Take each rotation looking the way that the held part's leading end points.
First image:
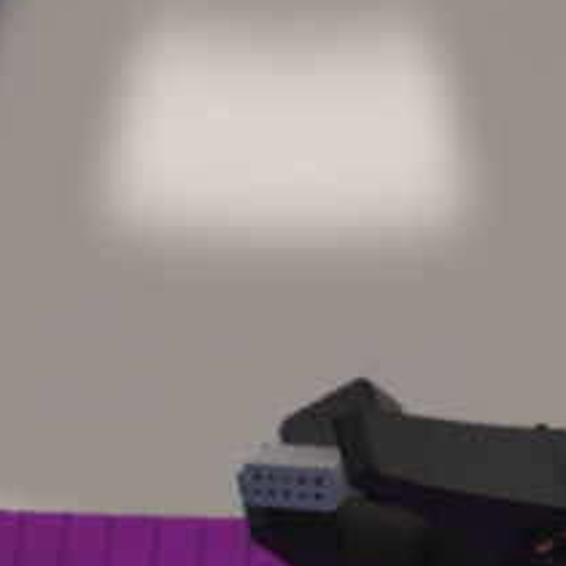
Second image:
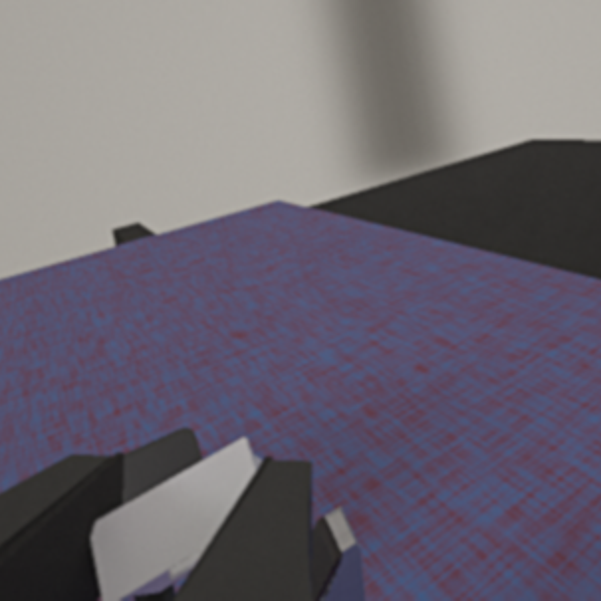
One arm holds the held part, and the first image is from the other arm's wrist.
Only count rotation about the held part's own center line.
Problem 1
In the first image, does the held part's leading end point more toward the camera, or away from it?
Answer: Toward
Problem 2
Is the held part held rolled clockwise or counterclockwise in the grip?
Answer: Counterclockwise
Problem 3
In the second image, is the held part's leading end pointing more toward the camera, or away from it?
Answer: Away
